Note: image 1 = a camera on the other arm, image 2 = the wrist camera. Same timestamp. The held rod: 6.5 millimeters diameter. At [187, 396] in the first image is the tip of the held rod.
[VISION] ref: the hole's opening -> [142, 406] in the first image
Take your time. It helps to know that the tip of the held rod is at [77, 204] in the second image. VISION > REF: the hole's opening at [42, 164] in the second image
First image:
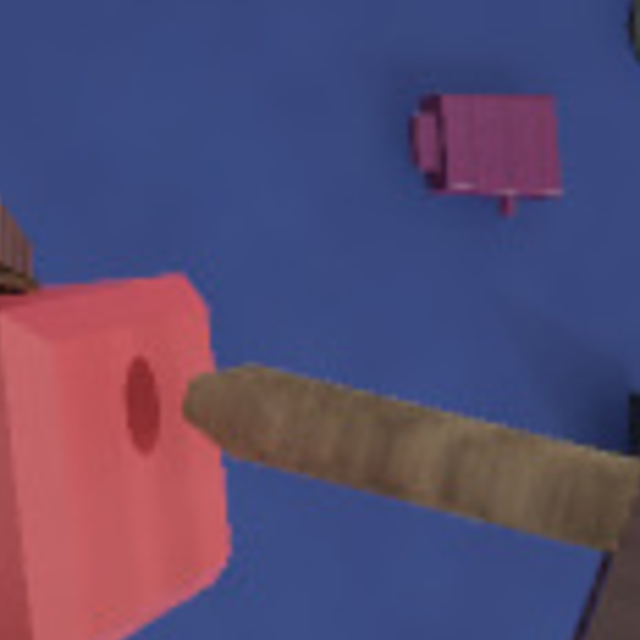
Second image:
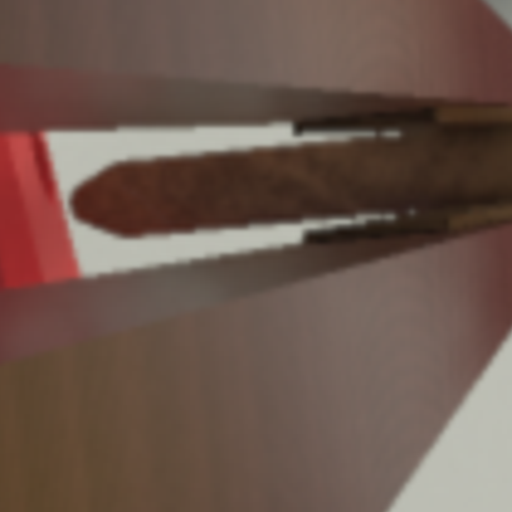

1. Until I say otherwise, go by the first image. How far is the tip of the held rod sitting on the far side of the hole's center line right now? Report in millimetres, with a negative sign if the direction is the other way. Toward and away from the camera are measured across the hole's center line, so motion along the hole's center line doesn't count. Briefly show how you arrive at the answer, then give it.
The first image: tip at [187, 396], hole at [142, 406]
The second image: tip at [77, 204], hole at [42, 164]
Let g be the gap along the axis, d the offset away from the first image's camera, and s the offset downward in the first image
s ≈ -0.4 mm
In the first image it looks 3.1 mm out along the axis: 0.94 g + 0.33 d = 3.1
In the second image it looks 3.9 mm across the axis (down is positive): 0.99 d - 0.1 s = 3.9
Solving: g = 1.9 mm, d = 3.9 mm
=> +3.9

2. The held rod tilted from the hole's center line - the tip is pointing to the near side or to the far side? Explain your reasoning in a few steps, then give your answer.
If it were straight, the held rod would be seen about 72° from end-on
It's seen about 81° from end-on
Its tail end leans 81 - 72 = 9° to the far side, so its tip points to the near side
=> Near side

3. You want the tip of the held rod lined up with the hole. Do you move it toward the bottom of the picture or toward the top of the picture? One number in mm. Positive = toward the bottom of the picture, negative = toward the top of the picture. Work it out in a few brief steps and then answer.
Tip at [187, 396], hole at [142, 406]
Gap along the axis ≈ 1.9 mm
Pushed straight in, it lands at [161, 398]
Its miss has a component of 6.6 px toward the top of the picture
Scale that way ≈ 14.9 px/mm
Offset = 6.6 / 14.9 = 0.4 mm
=> +0.4
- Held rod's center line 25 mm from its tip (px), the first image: [545, 487]
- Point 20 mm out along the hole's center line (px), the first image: [435, 386]
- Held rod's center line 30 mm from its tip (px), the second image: [425, 171]
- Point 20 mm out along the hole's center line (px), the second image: [282, 107]
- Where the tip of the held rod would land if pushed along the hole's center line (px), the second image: [54, 209]

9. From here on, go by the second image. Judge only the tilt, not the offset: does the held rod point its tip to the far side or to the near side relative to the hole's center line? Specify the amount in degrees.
Far side, 19 deg

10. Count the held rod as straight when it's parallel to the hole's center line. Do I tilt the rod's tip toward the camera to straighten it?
Yes.
